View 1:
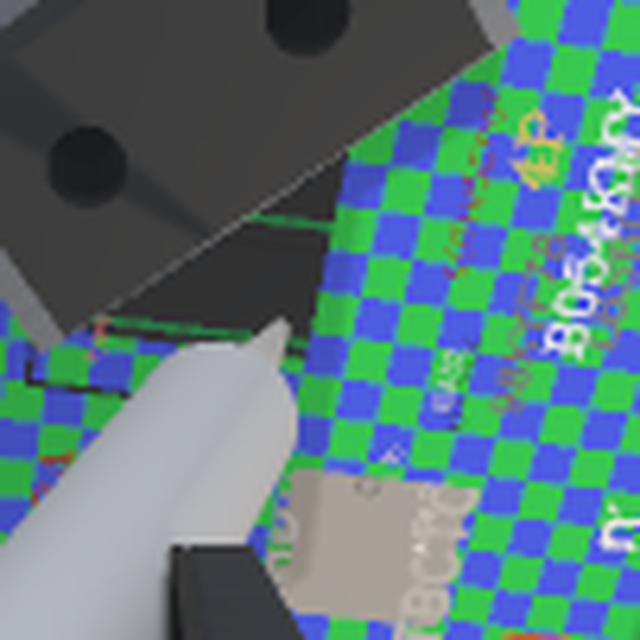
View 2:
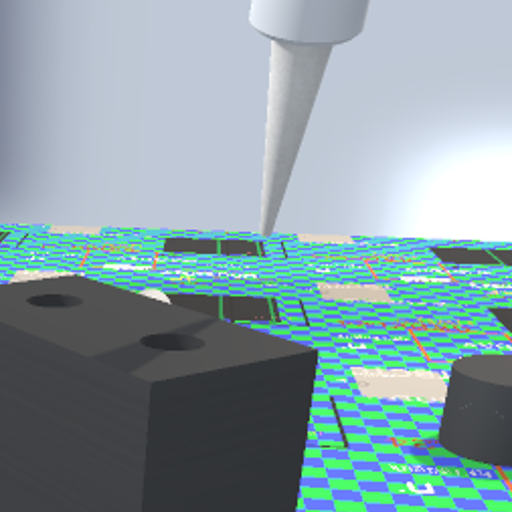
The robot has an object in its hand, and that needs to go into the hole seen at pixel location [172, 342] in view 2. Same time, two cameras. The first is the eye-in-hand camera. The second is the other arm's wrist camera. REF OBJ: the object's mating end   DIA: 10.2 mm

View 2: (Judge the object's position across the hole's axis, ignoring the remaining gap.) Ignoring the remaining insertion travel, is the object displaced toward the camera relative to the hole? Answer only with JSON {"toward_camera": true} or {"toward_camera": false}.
{"toward_camera": false}
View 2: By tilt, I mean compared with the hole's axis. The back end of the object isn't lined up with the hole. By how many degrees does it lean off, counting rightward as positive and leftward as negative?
+3°
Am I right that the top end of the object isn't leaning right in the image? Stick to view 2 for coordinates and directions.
No
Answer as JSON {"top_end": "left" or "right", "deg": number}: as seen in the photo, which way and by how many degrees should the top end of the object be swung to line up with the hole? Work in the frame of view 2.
{"top_end": "left", "deg": 3}
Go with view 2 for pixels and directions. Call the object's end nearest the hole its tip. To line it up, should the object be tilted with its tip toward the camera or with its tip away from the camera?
Tilt it 18° with its tip toward the camera.
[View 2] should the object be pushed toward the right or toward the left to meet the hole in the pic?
toward the left
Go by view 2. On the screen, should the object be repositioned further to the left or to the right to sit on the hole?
It should be repositioned further to the left.
